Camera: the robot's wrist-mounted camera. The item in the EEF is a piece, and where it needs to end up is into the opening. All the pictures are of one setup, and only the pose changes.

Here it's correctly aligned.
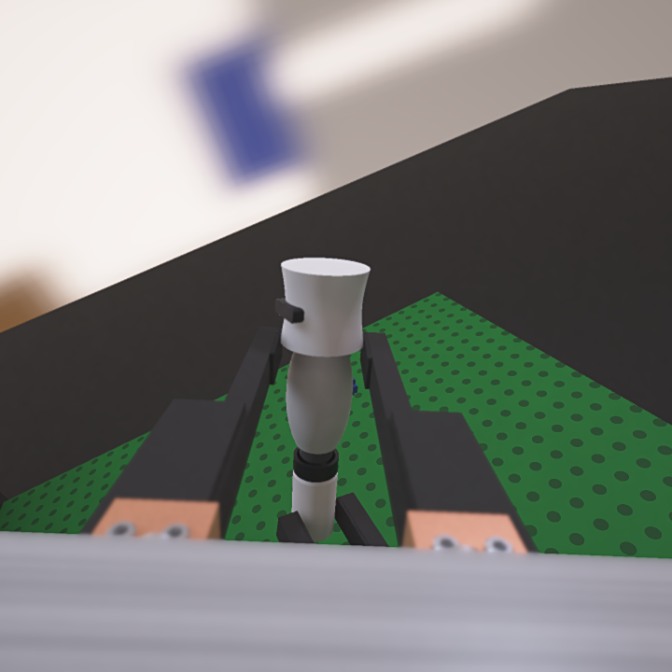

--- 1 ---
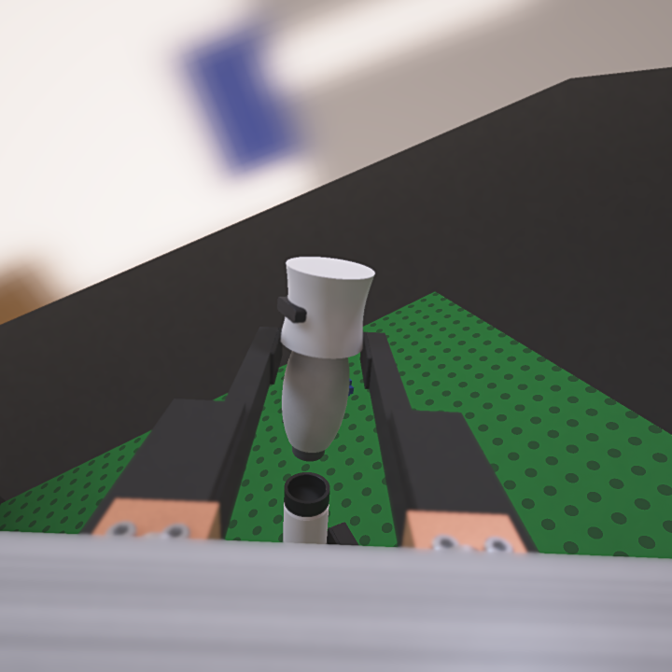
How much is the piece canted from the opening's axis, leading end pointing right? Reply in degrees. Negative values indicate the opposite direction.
-4
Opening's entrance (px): (307, 487)

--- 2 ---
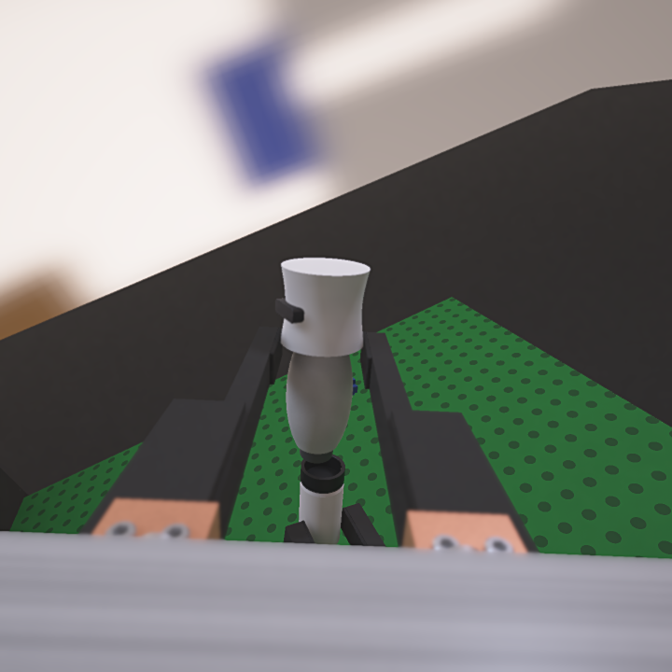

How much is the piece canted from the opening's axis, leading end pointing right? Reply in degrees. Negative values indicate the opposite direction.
0
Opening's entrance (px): (323, 465)

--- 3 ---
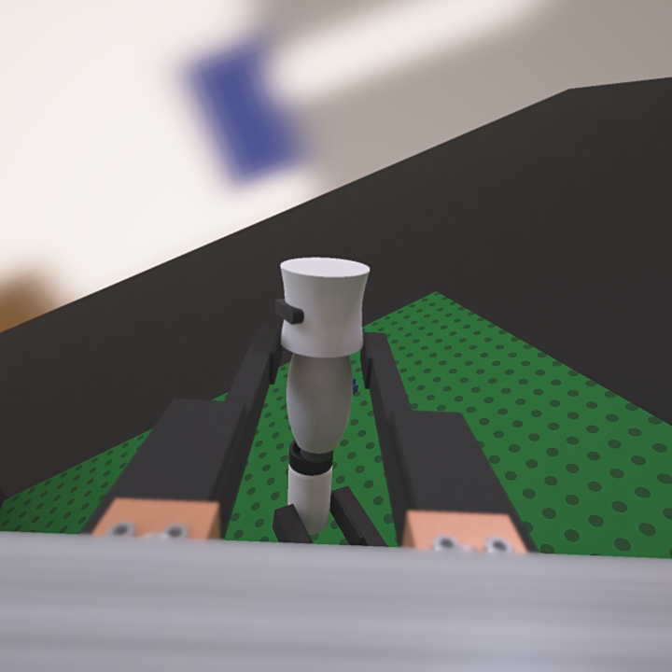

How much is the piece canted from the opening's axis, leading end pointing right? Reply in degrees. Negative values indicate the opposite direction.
0
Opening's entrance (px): (311, 448)

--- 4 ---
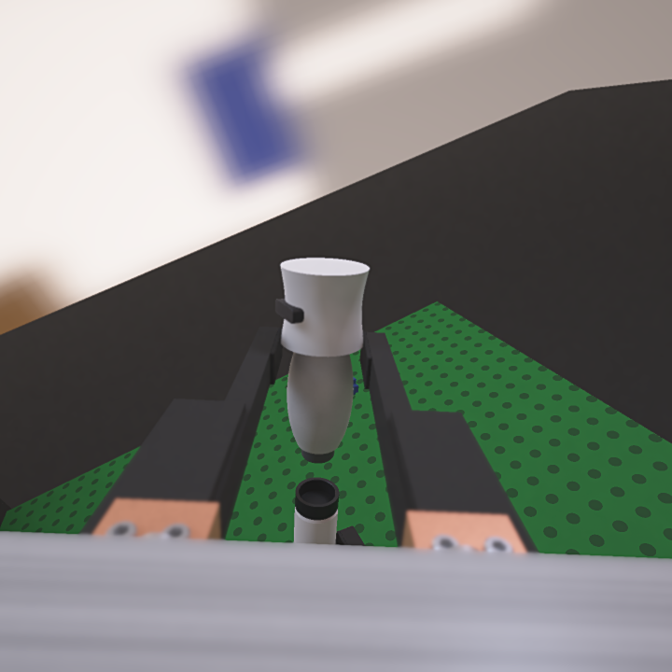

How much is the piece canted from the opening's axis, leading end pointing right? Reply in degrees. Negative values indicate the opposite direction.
+1
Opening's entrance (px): (317, 491)

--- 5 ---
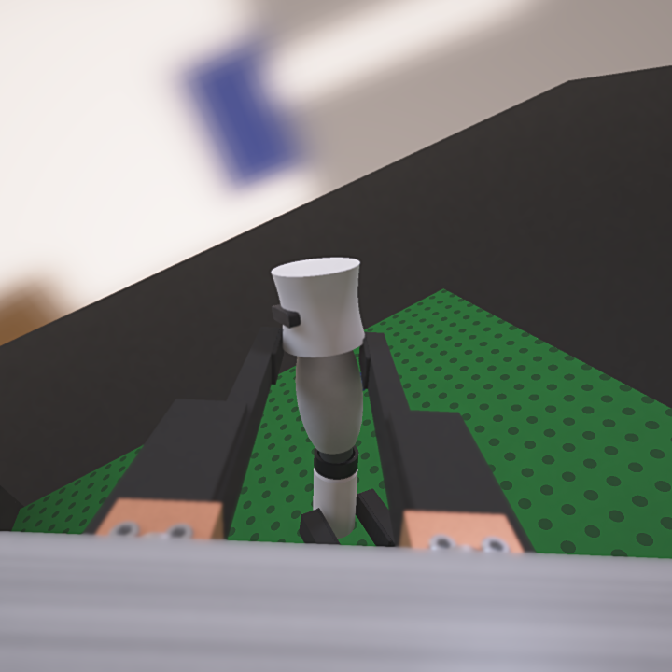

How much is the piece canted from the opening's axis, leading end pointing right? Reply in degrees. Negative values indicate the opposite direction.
+7
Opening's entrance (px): (336, 451)
